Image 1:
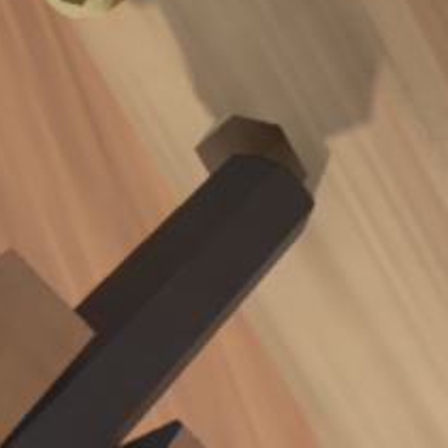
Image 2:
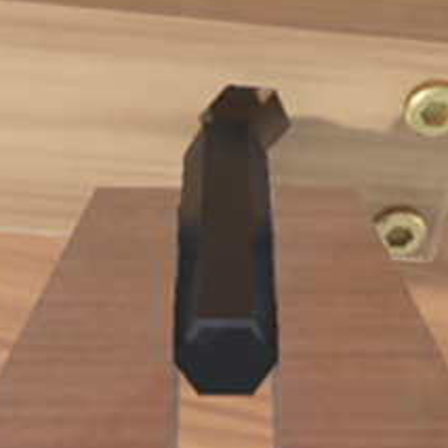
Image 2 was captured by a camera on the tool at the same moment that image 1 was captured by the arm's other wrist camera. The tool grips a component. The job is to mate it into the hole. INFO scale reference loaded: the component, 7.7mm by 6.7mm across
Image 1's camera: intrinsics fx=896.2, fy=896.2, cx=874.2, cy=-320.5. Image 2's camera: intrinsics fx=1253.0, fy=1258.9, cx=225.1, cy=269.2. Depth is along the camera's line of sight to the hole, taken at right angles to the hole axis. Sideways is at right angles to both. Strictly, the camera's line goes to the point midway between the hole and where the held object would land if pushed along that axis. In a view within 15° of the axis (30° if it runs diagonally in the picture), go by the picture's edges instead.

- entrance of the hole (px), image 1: (250,162)
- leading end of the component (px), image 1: (273,188)
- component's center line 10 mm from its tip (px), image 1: (138,331)
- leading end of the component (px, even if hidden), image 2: (225,152)
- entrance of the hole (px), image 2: (244,121)
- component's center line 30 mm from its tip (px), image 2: (225,341)
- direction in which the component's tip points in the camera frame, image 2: [0.00, -0.53, 0.85]
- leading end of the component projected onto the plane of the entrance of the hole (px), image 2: (224,142)
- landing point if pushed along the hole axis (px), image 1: (289,171)

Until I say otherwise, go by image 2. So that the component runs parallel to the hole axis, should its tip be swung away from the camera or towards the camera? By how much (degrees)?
towards, 9 degrees

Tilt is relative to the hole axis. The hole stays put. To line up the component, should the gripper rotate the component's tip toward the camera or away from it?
Rotate the tip 9° toward the camera.

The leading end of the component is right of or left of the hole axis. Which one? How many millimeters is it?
left, 2.1 mm

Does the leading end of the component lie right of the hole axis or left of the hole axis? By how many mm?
left, 2.1 mm

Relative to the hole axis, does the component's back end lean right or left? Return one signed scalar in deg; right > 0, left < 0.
-3

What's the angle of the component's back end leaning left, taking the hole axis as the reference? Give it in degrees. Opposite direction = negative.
3

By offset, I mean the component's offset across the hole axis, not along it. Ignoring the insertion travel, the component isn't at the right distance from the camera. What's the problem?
It's too far from the camera.

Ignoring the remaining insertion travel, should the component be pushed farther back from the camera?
No.

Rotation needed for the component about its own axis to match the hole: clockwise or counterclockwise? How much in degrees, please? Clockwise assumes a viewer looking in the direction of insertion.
clockwise, 8 degrees

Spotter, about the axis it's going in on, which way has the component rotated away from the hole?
Counterclockwise
